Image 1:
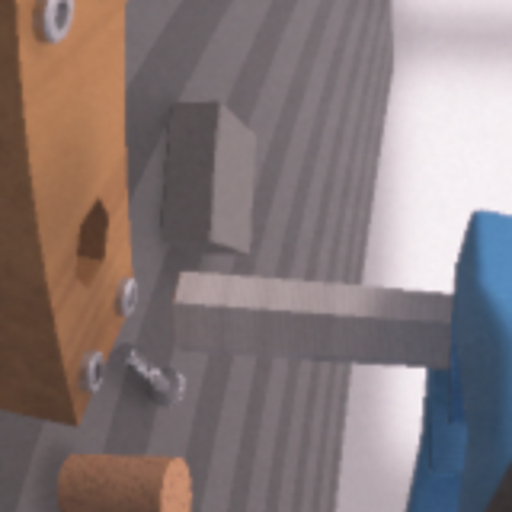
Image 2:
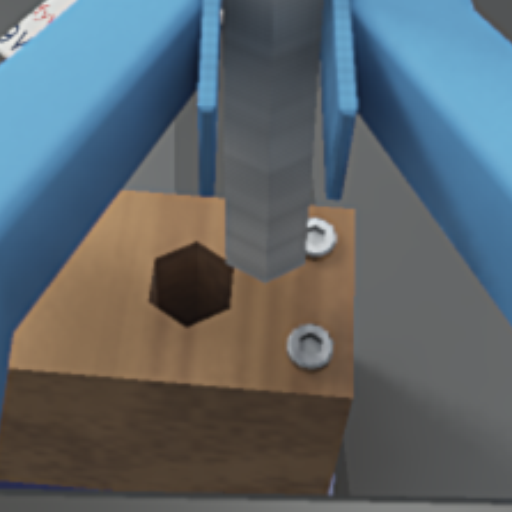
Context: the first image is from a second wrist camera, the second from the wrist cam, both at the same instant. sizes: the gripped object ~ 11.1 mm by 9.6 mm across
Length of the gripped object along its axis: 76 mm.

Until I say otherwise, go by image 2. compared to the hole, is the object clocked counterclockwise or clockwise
counterclockwise

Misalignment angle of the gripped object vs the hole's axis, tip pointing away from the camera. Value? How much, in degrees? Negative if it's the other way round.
-6.4

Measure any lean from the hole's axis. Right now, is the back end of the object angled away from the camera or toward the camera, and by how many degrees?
Away from the camera, 6.4 degrees

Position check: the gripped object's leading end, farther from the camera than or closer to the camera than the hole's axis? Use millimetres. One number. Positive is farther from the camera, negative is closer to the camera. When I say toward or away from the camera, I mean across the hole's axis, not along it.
-1

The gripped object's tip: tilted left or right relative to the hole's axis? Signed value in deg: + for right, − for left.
1.5

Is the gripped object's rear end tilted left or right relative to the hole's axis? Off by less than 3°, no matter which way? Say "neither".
neither
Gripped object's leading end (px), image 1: (177, 311)
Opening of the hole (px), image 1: (92, 244)
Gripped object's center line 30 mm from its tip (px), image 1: (399, 328)
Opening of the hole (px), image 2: (191, 283)
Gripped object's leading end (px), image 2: (265, 245)
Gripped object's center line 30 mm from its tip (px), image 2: (270, 75)
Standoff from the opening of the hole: 12 mm
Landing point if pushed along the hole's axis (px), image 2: (261, 289)
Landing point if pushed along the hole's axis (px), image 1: (99, 297)
